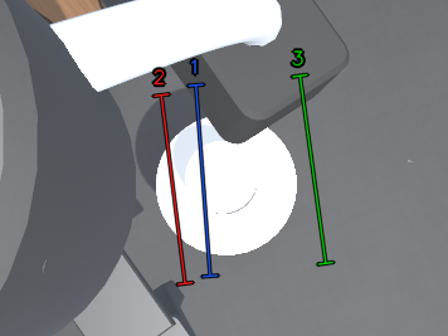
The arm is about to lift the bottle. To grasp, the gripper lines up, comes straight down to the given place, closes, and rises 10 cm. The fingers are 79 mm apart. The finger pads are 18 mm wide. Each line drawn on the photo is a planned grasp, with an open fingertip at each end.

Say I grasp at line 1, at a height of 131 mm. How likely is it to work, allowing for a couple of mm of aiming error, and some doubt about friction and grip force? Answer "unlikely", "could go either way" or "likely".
likely
